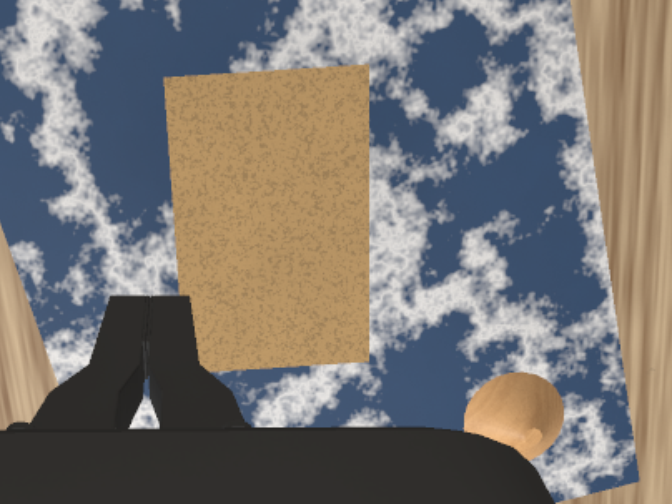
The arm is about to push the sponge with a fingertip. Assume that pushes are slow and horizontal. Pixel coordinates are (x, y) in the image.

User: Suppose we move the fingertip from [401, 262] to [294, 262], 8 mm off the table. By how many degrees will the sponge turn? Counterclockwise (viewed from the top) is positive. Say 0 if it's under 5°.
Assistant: -27
